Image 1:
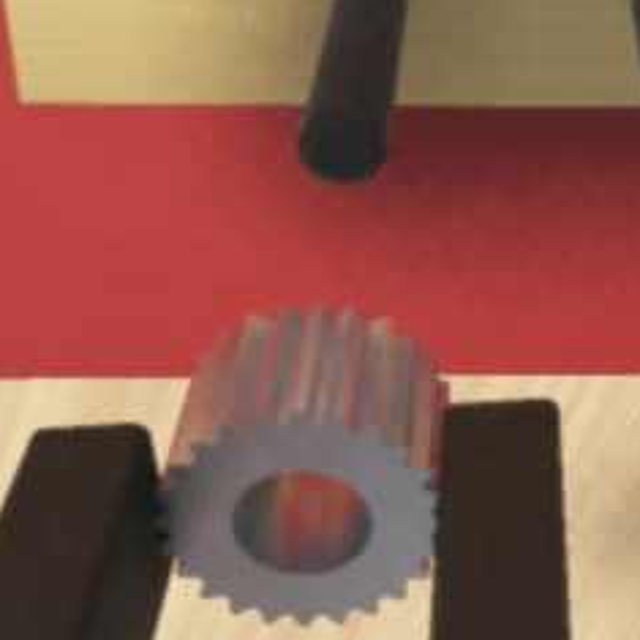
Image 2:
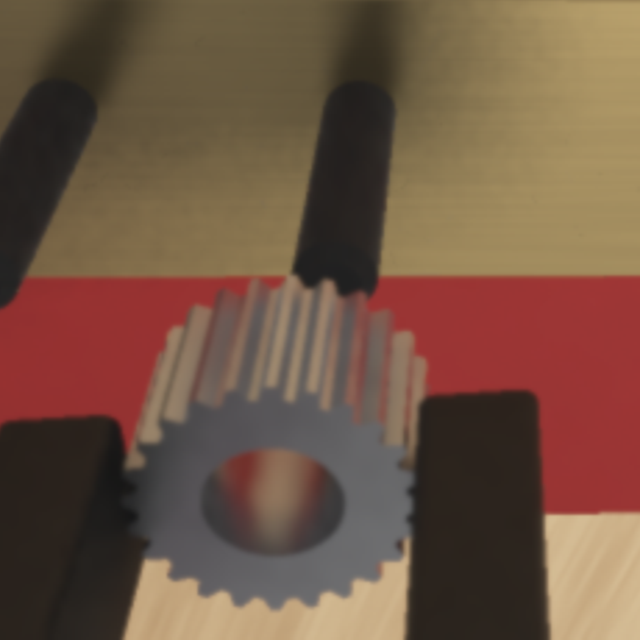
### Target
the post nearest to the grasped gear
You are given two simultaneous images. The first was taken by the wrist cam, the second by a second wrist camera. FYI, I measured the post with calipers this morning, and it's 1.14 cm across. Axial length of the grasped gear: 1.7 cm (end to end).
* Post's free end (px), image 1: (340, 155)
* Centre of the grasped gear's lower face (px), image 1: (321, 408)
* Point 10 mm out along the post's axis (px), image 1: (331, 200)
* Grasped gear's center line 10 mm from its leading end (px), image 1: (310, 475)
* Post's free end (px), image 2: (333, 286)
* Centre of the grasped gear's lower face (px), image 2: (293, 386)
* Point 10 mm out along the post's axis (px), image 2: (326, 336)
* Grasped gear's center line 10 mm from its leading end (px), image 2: (281, 454)
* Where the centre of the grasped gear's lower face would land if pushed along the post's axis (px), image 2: (323, 210)
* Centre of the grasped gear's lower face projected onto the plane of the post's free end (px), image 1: (350, 234)

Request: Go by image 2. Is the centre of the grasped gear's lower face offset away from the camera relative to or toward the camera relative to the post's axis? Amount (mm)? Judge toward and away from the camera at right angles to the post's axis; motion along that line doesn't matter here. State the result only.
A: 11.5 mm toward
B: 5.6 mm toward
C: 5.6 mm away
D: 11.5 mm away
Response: A

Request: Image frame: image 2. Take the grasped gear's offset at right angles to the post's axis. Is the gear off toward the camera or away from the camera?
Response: toward the camera
